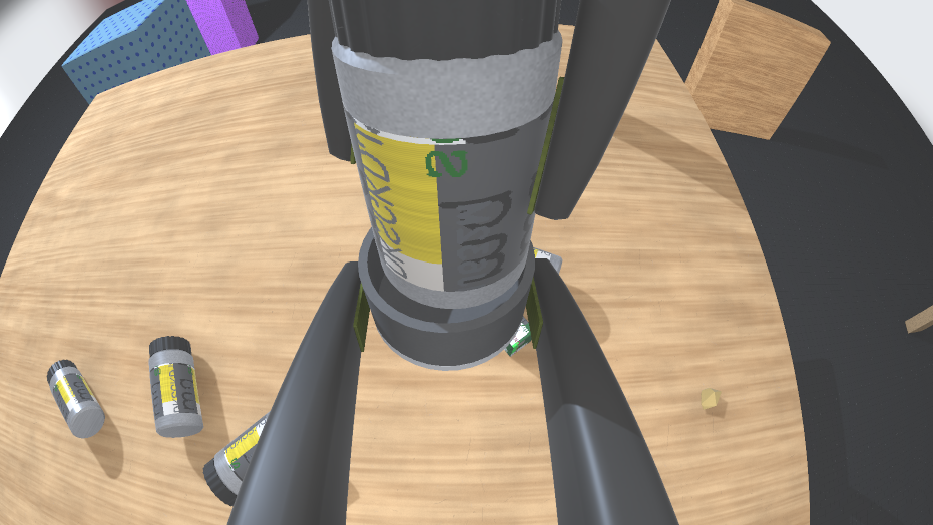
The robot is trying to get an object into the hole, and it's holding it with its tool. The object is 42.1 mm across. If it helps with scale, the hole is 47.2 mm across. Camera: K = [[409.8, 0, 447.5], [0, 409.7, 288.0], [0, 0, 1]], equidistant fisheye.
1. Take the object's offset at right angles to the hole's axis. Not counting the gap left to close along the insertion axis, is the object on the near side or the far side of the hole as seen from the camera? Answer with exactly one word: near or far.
near
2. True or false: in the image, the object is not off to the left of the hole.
True
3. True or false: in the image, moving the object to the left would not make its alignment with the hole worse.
True
